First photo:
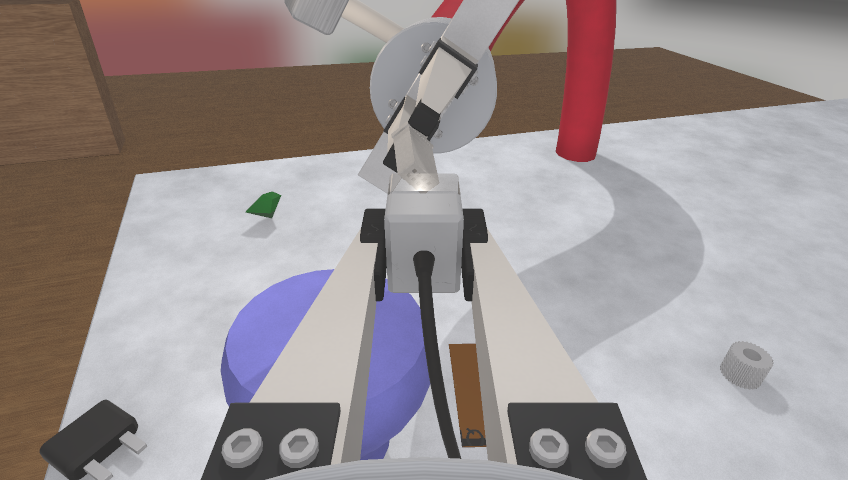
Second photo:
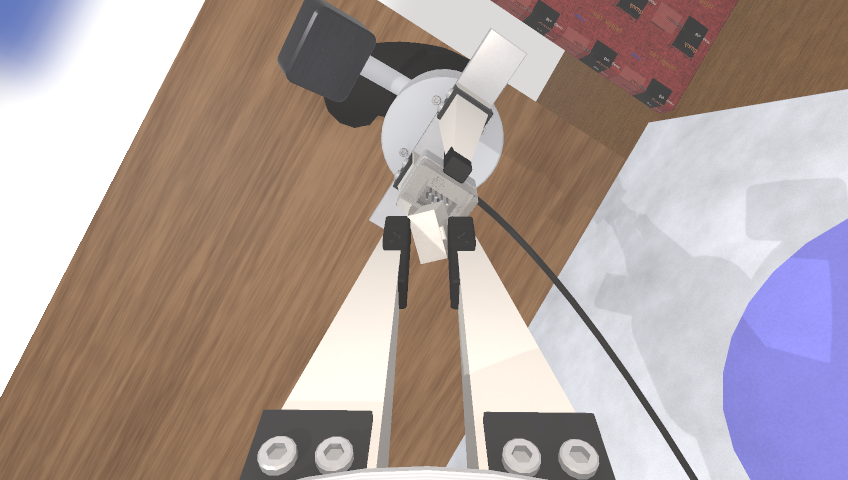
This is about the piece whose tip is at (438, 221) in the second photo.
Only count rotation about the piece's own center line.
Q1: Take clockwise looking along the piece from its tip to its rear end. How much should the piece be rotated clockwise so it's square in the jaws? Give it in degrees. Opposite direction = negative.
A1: -16
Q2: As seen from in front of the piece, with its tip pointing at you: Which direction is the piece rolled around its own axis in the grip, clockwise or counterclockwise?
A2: Clockwise
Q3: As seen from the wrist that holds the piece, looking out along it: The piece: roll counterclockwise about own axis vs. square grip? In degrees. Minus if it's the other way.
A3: +16
